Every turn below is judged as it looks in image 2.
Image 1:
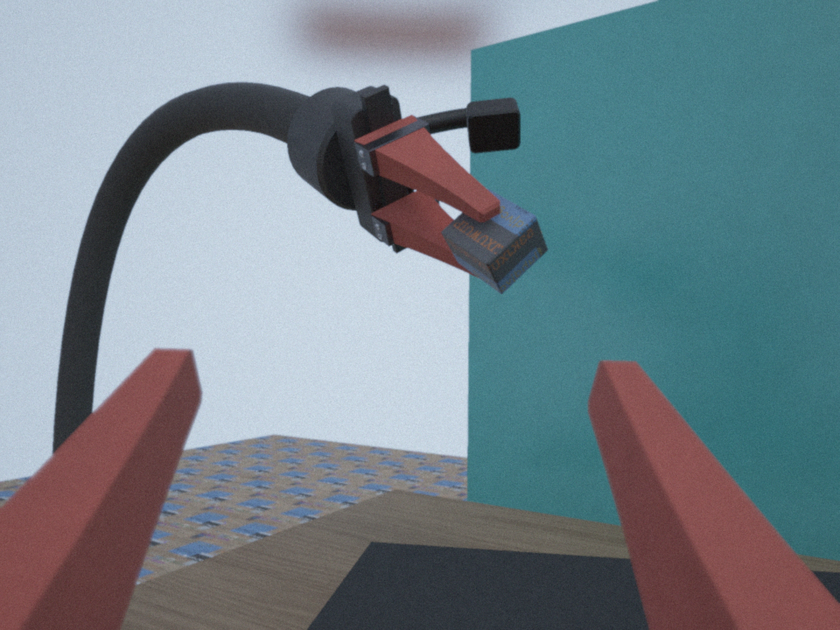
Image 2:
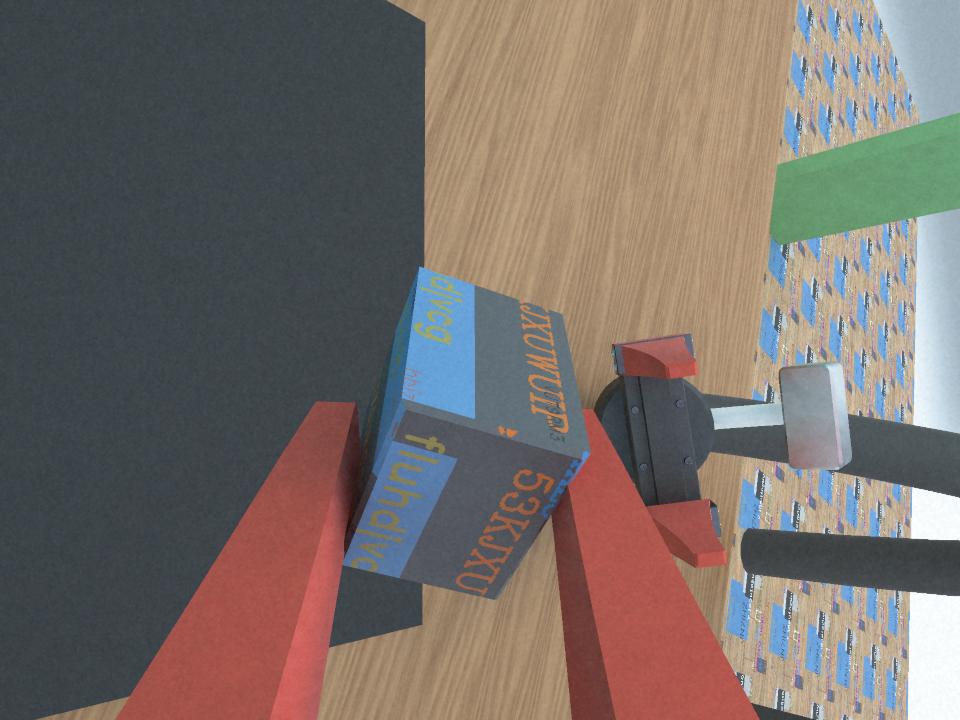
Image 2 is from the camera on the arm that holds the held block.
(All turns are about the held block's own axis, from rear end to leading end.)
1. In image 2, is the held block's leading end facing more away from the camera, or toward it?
Away
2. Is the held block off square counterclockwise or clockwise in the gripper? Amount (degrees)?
Clockwise, 18.5 deg
